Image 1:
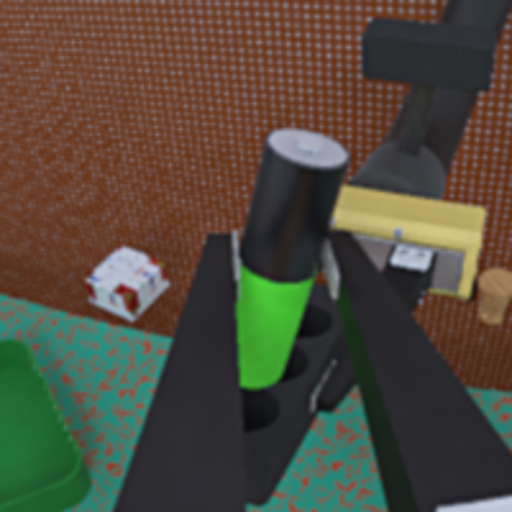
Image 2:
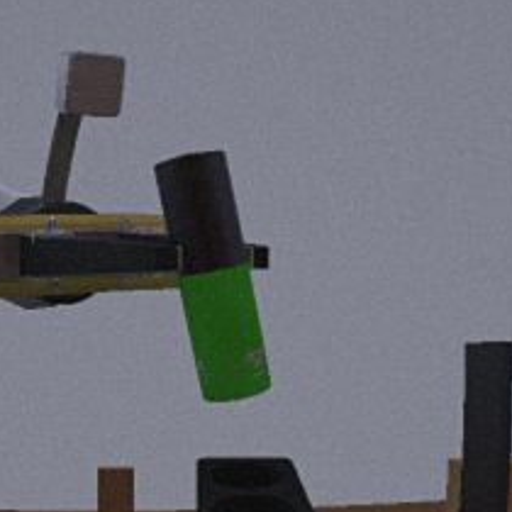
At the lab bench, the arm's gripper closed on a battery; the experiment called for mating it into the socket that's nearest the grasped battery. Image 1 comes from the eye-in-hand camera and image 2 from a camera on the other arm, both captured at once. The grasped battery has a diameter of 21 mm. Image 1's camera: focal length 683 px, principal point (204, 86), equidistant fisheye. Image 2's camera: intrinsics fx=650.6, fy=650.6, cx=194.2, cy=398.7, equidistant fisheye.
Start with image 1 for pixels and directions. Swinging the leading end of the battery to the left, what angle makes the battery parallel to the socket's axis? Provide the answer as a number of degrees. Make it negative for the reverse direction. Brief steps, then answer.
Leading end at (246, 362)
50 mm back along its center line: (288, 218)
If it were straight, that would be at (249, 208)
The difference has a component of 39.1 px to the right
At about 3.99 px/mm, that's 39.1 / 3.99 = 9.8 mm
Its back end leans asin(9.8 / 50) = 11° that way, so its leading end points to the left
Final answer: -11

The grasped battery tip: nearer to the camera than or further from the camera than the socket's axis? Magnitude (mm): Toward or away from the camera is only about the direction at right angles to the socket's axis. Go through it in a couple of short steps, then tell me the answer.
Image 1: leading end at (246, 362), socket at (245, 408)
Image 2: leading end at (237, 391), socket at (246, 475)
Let g be the gap along the axis, d the offset away from image 1's camera, and s the offset to the right in image 1
s ≈ 0.2 mm
In image 1 it looks 13.3 mm out along the axis: 0.73 g + 0.68 d = 13.3
In image 2 it looks 24.7 mm out along the axis: 0.94 g - 0.31 d - 0.16 s = 24.7
Solving: g = 24.2 mm, d = -6.4 mm
Final answer: nearer, 6.4 mm

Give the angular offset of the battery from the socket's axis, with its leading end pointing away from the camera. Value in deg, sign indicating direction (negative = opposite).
4
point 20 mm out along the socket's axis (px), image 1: (246, 360)
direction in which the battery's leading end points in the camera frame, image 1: [-0.18, 0.92, 0.35]
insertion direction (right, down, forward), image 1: [0.01, 0.96, 0.28]
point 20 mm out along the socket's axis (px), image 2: (247, 410)
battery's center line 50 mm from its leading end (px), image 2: (203, 225)
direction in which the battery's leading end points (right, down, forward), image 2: [0.20, 0.95, 0.25]
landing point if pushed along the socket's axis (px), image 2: (235, 468)
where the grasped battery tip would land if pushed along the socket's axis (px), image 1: (245, 422)
